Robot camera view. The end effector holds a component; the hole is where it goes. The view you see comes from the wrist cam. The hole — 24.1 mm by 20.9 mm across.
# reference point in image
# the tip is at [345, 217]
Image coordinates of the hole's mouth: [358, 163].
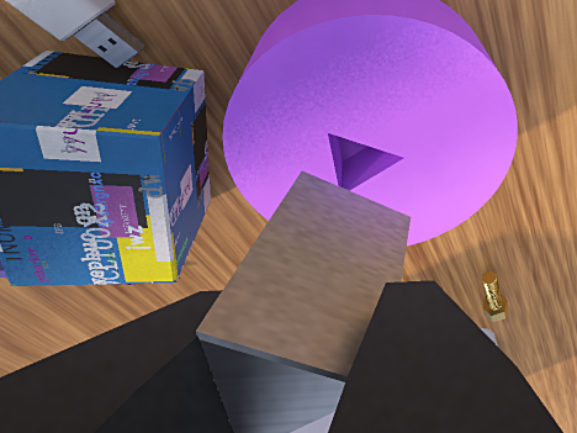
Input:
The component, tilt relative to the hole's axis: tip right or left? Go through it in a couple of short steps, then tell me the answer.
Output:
Tip at [345, 217]
30 mm back along its center line: [297, 340]
If it were straight, that would be at [340, 357]
The difference has a component of 43.1 px left
At about 7.31 px/mm, that's 43.1 / 7.31 = 5.9 mm
Its rear end leans asin(5.9 / 30) = 11° that way, so its tip points right
=> Right

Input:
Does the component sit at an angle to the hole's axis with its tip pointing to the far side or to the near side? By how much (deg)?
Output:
8 degrees to the far side

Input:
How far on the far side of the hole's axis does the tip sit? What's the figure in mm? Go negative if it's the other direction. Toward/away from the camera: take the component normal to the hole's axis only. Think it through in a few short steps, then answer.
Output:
Tip at [345, 217], hole at [358, 163]
Gap along the axis ≈ 39.7 mm
Pushed straight in, it lands at [349, 119]
Its miss has a component of 43.9 px to the near side
Scale that way ≈ 2.82 px/mm
Offset = 43.9 / 2.82 = 15.6 mm
=> -15.6

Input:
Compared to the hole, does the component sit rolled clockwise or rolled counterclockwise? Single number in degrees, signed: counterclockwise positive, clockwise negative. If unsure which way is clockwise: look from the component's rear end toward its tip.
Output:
0

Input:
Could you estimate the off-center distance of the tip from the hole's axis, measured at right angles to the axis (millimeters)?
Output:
15.8
